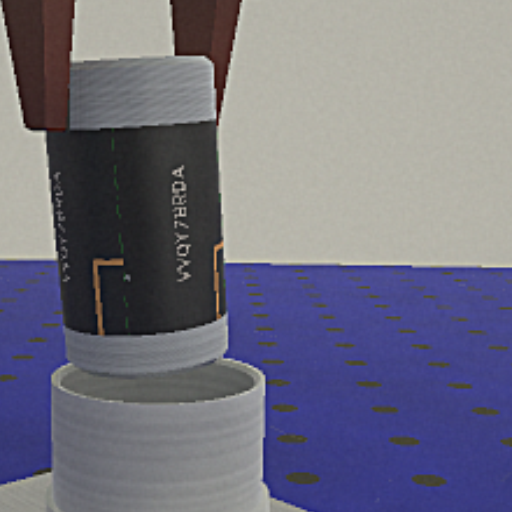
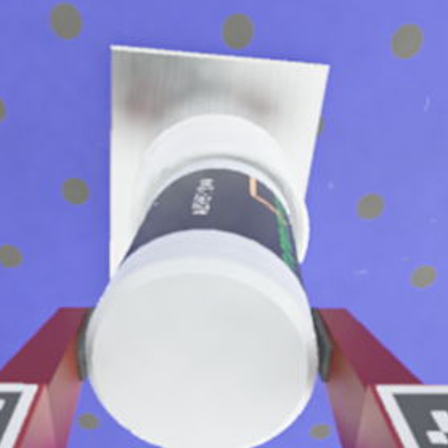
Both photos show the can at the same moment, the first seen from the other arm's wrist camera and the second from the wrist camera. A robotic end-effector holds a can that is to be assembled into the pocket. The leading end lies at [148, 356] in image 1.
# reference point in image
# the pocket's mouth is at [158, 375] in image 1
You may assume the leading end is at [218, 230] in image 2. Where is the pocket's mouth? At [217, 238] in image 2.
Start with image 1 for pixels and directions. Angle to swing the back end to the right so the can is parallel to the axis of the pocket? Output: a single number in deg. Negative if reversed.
+4
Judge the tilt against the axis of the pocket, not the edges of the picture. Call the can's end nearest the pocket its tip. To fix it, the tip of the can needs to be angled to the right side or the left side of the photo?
It needs to be angled to the left side.
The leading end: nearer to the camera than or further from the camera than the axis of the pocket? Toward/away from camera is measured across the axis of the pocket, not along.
further
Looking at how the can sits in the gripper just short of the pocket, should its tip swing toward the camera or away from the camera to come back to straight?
Its tip should swing 3° toward the camera.
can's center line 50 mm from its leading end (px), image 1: [134, 169]
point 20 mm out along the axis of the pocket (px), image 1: [159, 301]
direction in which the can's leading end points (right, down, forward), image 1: [0.06, 0.97, 0.24]
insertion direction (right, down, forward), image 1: [-0.02, 0.98, 0.19]
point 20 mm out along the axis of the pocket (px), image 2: [219, 263]
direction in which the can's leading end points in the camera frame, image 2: [0.09, -0.49, 0.87]
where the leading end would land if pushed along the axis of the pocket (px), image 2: [218, 225]
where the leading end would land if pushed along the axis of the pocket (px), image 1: [148, 372]
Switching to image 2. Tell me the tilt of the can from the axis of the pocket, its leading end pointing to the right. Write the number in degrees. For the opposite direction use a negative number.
+5
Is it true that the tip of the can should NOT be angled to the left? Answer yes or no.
no
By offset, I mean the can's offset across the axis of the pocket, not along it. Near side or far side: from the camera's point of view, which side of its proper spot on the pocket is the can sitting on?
Near side
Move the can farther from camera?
Yes
